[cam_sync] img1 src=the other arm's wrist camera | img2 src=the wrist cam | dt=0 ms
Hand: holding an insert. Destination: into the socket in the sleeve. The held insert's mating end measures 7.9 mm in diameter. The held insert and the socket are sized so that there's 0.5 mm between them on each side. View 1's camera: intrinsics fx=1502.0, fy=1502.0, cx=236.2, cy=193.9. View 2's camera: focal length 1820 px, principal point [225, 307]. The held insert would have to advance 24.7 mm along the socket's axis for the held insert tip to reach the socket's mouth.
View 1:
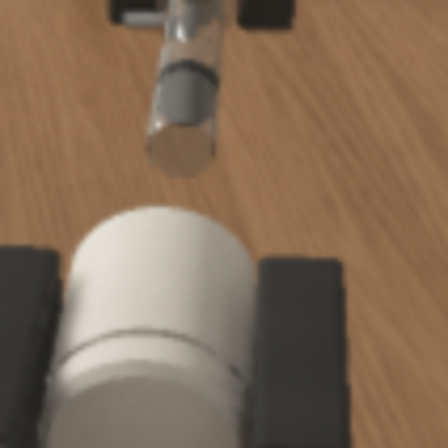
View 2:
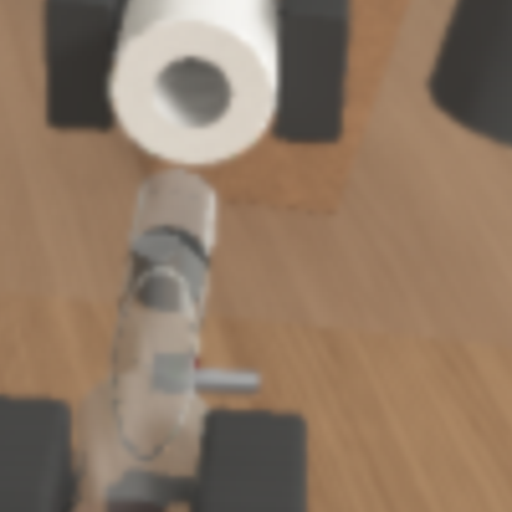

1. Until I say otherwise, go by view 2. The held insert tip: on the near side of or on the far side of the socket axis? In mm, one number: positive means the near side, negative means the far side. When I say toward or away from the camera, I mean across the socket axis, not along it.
0.0
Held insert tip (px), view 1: [180, 150]
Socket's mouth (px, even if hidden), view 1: [164, 282]
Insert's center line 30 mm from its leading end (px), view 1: [195, 27]
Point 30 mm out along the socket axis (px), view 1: [183, 126]
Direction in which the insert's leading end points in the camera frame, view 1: [-0.03, 0.55, -0.83]
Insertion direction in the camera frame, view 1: [-0.03, 0.55, -0.83]
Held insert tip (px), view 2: [176, 202]
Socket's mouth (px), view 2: [192, 93]
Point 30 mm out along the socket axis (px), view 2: [172, 228]
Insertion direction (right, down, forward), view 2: [0.05, -0.54, 0.84]
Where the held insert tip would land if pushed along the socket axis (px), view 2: [192, 93]
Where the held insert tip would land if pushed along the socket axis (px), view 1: [164, 282]
